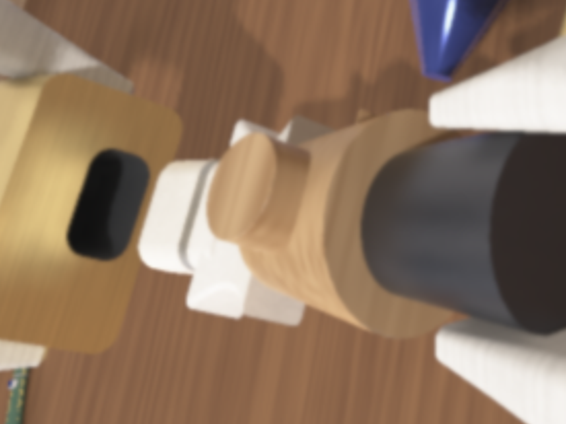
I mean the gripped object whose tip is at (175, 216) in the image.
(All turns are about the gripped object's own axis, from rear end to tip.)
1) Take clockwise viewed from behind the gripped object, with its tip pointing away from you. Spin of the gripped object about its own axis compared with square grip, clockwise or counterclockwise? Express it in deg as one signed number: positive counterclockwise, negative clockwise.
-22
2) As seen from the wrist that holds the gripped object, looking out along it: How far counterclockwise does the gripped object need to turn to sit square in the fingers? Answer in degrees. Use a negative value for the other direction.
22
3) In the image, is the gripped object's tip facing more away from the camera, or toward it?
away
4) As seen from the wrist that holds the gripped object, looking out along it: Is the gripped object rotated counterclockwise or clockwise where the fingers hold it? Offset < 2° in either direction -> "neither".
clockwise
